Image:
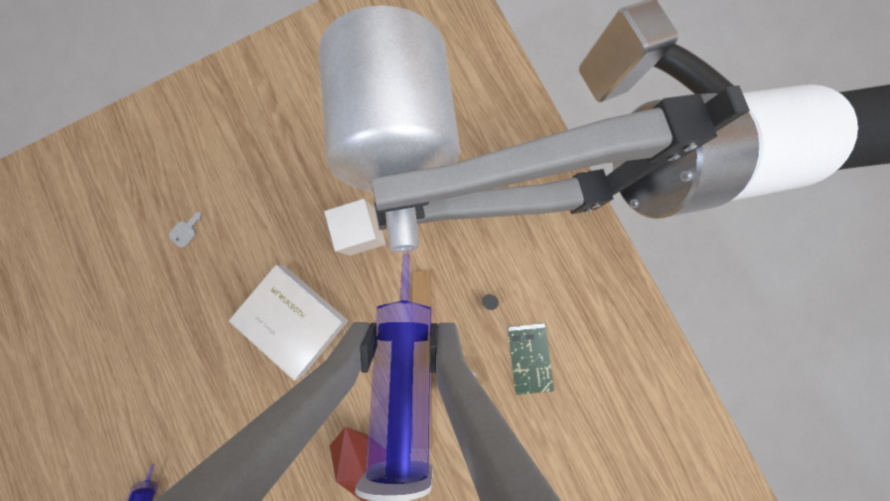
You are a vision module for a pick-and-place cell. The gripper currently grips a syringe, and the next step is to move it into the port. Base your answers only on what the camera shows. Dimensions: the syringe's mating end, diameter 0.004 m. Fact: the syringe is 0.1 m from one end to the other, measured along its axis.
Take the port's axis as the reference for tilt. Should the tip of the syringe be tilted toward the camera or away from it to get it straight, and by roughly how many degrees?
Toward the camera, 7°
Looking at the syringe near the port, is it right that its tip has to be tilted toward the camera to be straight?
Yes
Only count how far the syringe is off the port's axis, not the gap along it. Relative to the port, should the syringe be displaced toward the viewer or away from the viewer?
Toward the viewer
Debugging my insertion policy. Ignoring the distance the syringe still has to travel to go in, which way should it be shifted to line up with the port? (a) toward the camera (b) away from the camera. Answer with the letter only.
a
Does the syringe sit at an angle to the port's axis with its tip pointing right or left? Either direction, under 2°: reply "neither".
Right
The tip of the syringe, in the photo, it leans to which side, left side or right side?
right
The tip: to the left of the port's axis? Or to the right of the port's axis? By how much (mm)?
Right, 0.5 mm
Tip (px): (406, 254)
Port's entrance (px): (404, 249)
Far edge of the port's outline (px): (404, 250)
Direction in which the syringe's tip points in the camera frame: [0.00, -0.95, 0.31]
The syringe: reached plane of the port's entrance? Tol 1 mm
Yes
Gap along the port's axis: 0.4 mm
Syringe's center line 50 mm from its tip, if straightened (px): (419, 374)
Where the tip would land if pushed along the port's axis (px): (406, 253)
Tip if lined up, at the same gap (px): (404, 250)
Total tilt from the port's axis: 10°
